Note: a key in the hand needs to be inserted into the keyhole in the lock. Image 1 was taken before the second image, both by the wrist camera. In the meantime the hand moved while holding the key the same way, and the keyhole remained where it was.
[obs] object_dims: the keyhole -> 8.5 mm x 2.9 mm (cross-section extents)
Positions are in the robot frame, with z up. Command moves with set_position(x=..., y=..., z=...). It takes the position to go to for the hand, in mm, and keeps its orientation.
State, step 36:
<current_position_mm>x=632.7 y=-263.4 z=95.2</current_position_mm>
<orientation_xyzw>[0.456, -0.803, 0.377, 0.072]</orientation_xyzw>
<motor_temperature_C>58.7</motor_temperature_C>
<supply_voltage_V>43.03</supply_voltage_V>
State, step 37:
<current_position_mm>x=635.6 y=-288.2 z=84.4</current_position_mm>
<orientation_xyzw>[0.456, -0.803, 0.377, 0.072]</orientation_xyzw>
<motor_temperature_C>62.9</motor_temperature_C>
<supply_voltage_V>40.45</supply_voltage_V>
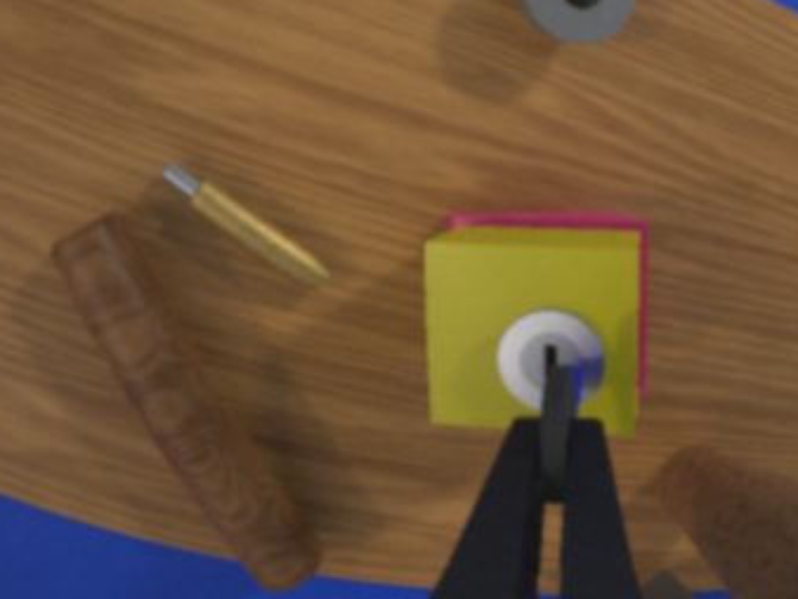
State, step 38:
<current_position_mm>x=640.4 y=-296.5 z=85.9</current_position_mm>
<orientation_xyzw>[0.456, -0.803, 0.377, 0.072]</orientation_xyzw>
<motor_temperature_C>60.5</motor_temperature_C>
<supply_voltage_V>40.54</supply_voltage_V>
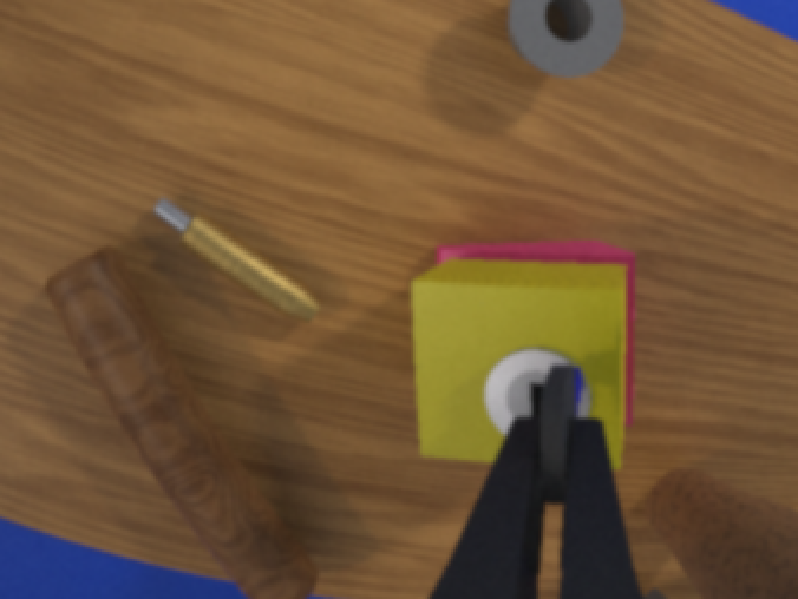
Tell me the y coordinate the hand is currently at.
-296.5 mm
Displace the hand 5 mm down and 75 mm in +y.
set_position(x=640.4, y=-221.5, z=80.9)
